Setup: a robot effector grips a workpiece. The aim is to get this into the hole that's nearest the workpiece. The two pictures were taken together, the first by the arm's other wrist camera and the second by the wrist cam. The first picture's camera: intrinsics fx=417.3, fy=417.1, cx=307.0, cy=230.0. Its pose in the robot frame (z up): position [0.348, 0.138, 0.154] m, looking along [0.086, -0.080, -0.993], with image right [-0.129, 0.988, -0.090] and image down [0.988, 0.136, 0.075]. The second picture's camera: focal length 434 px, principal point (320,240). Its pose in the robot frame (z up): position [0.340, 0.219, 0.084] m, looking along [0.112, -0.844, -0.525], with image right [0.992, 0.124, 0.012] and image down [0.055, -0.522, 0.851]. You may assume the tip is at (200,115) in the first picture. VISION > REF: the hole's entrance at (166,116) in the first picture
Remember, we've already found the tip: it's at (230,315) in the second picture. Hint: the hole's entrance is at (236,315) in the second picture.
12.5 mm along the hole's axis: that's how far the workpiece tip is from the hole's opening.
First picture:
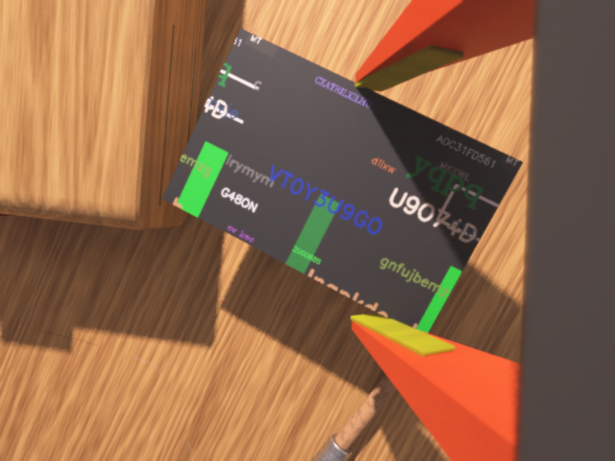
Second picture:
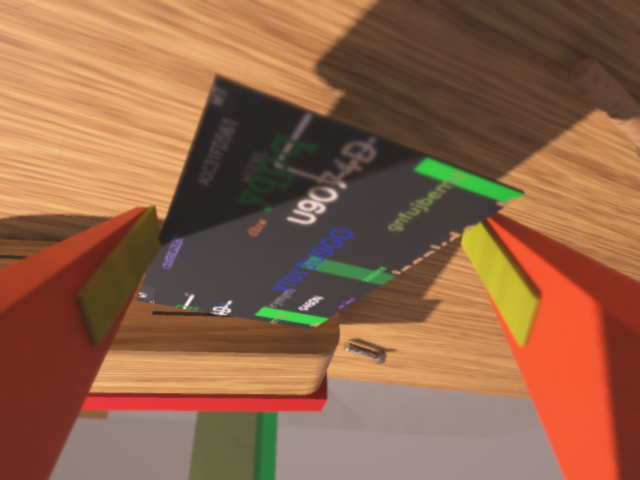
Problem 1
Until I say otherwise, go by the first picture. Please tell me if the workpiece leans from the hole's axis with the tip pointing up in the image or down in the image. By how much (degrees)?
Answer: Up, 20°
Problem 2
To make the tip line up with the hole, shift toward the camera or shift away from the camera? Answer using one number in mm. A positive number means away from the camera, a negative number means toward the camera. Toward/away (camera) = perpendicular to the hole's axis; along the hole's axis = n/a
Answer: 5
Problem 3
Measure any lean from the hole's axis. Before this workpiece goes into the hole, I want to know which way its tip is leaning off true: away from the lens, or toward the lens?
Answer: Away from the lens
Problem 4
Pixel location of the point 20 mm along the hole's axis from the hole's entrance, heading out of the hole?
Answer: (230,122)
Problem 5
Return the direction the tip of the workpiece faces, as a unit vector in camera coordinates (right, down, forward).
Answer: [-0.88, -0.46, 0.09]
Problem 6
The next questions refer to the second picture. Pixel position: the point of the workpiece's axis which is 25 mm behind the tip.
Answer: (258,286)
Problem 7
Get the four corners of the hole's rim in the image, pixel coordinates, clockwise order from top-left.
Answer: (155,311), (314,315), (314,319), (154,314)
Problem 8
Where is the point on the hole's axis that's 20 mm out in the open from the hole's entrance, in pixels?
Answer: (232,289)
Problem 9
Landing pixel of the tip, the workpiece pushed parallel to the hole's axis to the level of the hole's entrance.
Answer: (233,329)
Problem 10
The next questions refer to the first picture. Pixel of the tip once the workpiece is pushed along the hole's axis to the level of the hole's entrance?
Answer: (159,111)
